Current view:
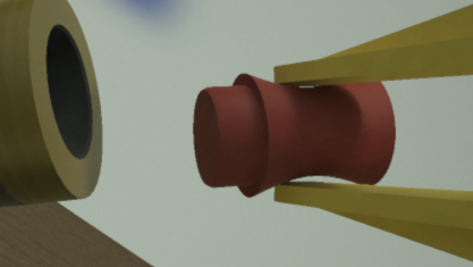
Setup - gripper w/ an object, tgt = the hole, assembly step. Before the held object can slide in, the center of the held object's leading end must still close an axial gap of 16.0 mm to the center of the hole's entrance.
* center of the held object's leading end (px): (205, 137)
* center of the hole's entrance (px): (71, 91)
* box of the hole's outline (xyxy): [47, 27, 91, 156]
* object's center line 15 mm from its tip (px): (291, 132)
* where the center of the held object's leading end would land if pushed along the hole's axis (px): (107, 151)
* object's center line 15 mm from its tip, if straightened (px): (299, 123)
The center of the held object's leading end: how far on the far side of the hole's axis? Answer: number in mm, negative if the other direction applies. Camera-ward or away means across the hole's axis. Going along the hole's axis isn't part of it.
14.3
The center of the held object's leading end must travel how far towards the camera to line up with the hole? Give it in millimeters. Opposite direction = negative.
14.3
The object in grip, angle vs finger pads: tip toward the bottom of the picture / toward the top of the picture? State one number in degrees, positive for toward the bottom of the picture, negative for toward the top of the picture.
3
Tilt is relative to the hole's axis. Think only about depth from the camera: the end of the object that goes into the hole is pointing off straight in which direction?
Toward the camera
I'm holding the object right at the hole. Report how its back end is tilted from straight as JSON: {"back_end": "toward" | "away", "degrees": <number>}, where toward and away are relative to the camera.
{"back_end": "away", "degrees": 20}
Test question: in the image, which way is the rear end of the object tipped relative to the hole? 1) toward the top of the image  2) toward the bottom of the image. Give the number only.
2
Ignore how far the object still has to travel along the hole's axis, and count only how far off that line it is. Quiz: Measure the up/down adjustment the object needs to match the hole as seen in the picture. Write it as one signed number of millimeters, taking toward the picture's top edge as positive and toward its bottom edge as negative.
+9.6 mm
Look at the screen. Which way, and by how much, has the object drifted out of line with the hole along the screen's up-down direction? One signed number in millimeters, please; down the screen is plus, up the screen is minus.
+9.6 mm
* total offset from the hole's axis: 17.2 mm
